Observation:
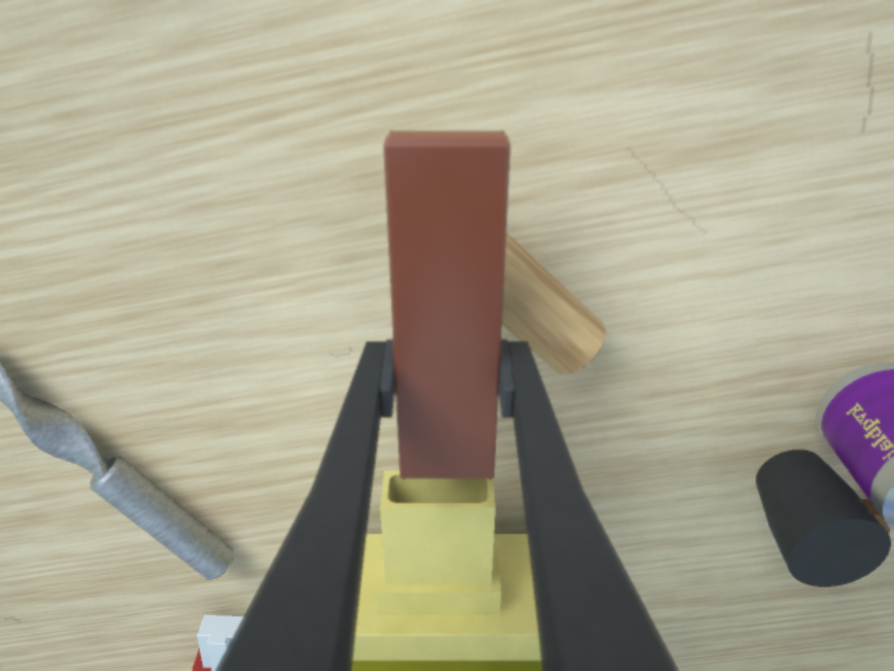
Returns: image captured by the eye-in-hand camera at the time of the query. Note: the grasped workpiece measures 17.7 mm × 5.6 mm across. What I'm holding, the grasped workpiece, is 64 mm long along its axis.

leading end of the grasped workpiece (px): x=447, y=472
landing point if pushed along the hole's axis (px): x=447, y=508
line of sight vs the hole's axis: 46°
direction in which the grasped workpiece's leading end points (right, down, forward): [0.00, 0.85, 0.53]
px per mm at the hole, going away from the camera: 3.5
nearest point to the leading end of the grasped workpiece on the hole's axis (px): x=437, y=452
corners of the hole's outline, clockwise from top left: x=389, y=474, x=486, y=474, x=488, y=503, x=386, y=503
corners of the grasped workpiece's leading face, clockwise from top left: x=404, y=464, x=489, y=464, x=490, y=480, x=403, y=480
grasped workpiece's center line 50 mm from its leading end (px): x=447, y=225
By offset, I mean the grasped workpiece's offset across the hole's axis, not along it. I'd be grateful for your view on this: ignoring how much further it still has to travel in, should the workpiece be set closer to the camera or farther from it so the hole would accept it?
farther
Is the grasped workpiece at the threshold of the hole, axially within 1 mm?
no
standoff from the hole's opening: 9.7 mm
